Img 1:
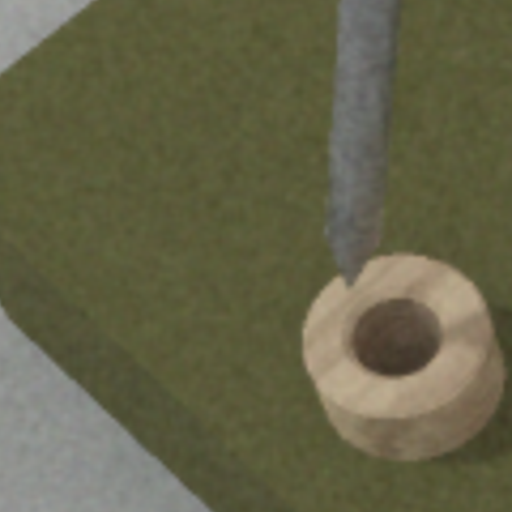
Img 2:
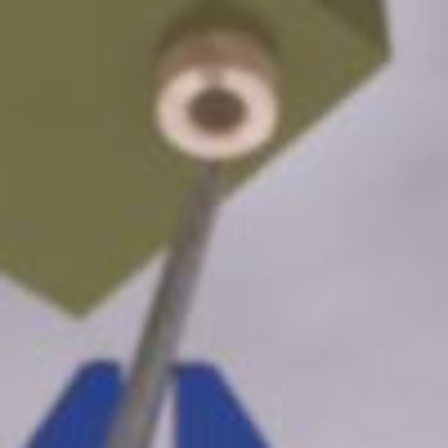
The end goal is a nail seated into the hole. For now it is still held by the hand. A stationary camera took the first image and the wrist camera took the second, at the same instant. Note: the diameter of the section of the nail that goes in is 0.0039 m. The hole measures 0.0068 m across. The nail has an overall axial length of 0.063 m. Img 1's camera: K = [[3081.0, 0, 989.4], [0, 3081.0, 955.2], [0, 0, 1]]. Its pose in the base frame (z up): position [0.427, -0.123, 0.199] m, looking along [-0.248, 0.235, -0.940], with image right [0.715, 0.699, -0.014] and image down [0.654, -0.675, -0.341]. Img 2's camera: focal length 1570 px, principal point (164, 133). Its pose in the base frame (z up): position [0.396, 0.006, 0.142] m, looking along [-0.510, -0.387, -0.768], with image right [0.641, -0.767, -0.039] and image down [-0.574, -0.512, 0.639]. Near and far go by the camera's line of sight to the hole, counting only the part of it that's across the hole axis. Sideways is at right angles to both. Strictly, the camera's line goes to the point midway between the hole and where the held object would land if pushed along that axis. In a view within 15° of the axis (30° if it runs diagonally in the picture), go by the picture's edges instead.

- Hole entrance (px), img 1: (395, 332)
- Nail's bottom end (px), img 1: (349, 284)
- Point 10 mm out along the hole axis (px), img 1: (368, 258)
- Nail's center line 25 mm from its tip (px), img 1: (368, 46)
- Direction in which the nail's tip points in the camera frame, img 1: [-0.23, 0.43, 0.87]
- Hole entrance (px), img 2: (216, 113)
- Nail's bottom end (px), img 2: (215, 162)
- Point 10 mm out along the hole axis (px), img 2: (215, 169)
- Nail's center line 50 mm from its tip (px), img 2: (135, 421)
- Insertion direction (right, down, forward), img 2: [0.04, -0.64, 0.77]
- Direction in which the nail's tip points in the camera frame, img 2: [0.17, -0.43, 0.89]
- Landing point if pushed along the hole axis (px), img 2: (215, 128)
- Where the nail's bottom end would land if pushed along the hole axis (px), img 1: (366, 330)
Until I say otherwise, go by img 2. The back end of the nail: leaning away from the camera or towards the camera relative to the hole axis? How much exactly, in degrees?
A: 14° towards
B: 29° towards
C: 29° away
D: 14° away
A
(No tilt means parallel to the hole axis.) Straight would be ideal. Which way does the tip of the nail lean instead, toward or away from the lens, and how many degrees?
Away from the lens, 14°
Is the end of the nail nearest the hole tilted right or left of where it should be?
right
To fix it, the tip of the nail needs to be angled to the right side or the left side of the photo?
It needs to be angled to the left side.
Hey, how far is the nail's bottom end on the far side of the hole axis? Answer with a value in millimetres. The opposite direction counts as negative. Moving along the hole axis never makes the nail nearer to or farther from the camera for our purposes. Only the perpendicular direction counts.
+2
